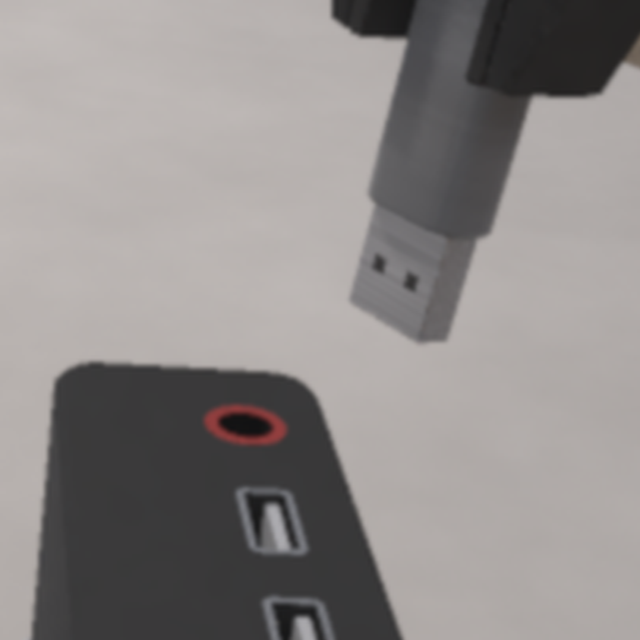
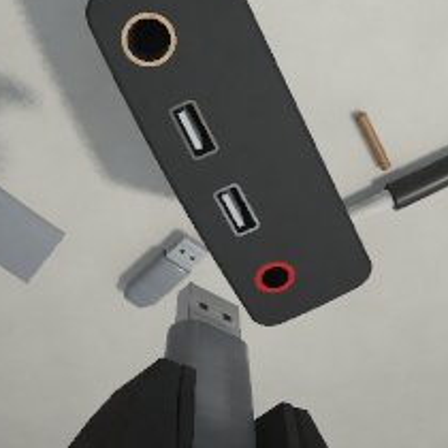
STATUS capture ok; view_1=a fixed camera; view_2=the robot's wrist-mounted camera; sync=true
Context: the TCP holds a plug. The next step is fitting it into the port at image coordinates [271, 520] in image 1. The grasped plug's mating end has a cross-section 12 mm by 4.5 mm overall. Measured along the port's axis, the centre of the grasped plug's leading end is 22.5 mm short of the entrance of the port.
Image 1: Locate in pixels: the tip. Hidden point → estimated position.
(396, 321)
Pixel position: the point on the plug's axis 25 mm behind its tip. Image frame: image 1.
(461, 94)
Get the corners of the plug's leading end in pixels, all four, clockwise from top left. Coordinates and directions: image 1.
(346, 301), (377, 300), (448, 342), (417, 344)
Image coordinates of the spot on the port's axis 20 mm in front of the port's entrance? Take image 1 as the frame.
(298, 359)
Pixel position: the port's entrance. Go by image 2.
(236, 210)
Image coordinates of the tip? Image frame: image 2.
(208, 299)
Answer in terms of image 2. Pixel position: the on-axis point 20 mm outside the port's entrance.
(247, 252)
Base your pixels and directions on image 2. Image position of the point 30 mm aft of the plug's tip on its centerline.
(207, 416)
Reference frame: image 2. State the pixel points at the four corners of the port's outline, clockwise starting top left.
(215, 194), (235, 185), (257, 225), (238, 234)
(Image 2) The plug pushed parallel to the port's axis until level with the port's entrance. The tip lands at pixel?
(203, 247)
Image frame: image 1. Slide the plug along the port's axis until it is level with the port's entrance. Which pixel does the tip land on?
(361, 500)
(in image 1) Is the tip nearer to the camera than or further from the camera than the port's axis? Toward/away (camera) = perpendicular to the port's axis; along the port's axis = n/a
Further
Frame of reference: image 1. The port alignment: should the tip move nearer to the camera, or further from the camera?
Nearer
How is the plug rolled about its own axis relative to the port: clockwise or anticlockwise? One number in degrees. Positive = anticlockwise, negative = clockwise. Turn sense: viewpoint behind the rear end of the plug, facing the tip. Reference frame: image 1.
28
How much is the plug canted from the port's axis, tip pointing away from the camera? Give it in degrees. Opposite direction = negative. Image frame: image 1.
-5
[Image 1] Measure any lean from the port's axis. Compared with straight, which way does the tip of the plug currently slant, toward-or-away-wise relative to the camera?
Toward the camera
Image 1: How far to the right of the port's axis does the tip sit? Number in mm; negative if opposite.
10
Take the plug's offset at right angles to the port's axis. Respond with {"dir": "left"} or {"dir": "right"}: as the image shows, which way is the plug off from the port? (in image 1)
{"dir": "right"}
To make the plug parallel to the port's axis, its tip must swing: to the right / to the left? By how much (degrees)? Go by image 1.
Right, 4°
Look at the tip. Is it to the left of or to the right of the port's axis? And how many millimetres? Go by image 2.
Left, 9 mm
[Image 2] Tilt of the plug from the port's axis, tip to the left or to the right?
Right
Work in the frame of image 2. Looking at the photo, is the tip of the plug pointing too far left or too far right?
It's pointing too far right.
